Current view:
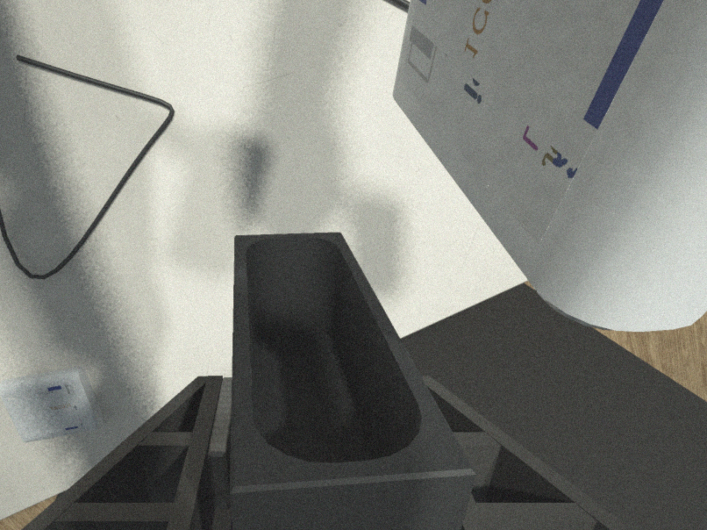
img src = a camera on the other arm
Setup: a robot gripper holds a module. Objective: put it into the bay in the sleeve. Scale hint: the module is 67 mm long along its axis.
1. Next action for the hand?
Tilt the module's tail end 6° to the left and 14° further from the camera, pivoting on its leading end. Turn it 2° clockwise, as seen from its tail end. Shift the module 25 mm to the left and 7 mm nearer to the camera. Then slide it straight in.
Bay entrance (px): [308, 307]
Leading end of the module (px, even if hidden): [499, 176]
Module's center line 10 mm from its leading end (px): [528, 101]
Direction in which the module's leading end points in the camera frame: [-0.04, 0.72, 0.70]
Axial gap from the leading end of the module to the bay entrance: 20 mm
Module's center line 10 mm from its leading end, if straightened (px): [516, 96]
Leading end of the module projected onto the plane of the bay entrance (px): [472, 304]
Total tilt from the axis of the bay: 15°
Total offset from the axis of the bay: 26 mm
